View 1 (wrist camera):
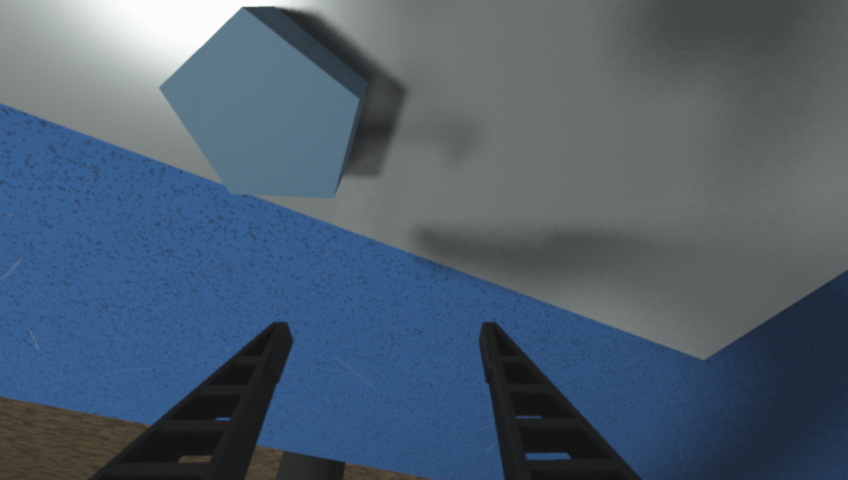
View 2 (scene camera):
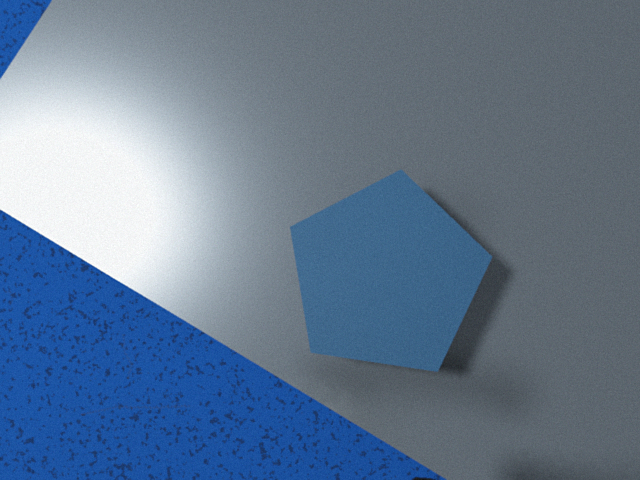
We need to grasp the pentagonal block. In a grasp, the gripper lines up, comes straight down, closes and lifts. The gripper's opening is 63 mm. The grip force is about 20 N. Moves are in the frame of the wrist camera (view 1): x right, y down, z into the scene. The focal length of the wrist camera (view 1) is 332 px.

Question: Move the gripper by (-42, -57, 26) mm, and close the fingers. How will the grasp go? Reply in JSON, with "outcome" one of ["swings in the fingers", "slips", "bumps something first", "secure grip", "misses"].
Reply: {"outcome": "secure grip"}

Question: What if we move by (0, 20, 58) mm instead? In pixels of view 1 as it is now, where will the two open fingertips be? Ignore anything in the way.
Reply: (336, 340) and (460, 340)

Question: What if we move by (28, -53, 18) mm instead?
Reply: (382, 182) and (544, 183)

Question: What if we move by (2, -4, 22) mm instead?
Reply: (317, 306) and (475, 306)

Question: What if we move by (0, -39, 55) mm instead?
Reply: (335, 222) and (461, 223)

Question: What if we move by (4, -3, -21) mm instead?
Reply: (274, 342) and (508, 342)

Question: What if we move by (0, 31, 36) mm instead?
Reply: (323, 380) and (466, 380)

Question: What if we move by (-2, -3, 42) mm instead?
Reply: (323, 299) and (460, 299)

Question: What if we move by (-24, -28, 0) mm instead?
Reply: (217, 247) and (407, 248)
